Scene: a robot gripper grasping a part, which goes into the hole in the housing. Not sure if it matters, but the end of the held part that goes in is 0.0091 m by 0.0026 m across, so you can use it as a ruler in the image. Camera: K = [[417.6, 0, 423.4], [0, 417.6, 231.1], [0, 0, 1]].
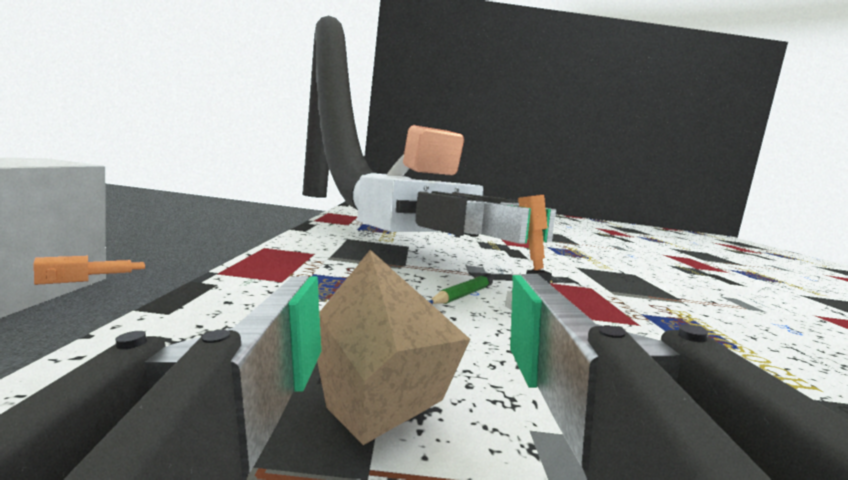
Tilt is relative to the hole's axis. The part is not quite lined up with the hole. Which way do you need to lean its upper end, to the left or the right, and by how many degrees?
To the right, 16°
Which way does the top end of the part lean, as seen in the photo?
Left
